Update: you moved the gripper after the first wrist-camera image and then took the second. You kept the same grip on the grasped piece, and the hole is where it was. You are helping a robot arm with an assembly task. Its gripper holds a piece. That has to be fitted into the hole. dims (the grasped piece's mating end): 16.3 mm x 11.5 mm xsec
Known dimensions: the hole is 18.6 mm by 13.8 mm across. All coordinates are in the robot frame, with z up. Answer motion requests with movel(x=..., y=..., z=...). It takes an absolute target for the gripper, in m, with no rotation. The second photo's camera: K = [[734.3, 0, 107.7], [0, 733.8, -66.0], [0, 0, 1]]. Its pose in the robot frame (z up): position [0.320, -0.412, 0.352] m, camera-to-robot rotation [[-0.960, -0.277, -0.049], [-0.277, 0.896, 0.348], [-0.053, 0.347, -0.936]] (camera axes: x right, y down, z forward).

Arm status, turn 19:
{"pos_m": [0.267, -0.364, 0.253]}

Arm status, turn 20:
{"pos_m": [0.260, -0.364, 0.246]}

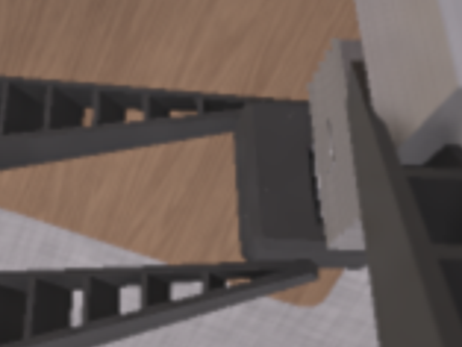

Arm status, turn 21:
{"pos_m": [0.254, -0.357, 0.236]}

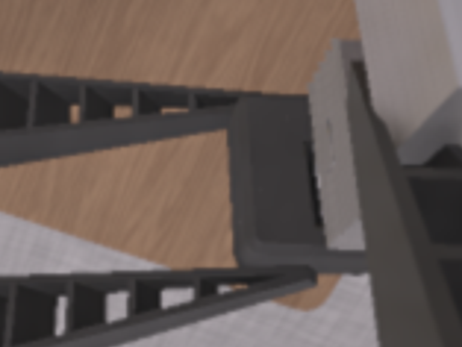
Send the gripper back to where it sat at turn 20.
movel(x=0.260, y=-0.364, z=0.246)
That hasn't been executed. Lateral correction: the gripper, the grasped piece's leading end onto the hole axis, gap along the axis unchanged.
movel(x=0.253, y=-0.357, z=0.236)
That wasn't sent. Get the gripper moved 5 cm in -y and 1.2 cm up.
movel(x=0.254, y=-0.407, z=0.248)
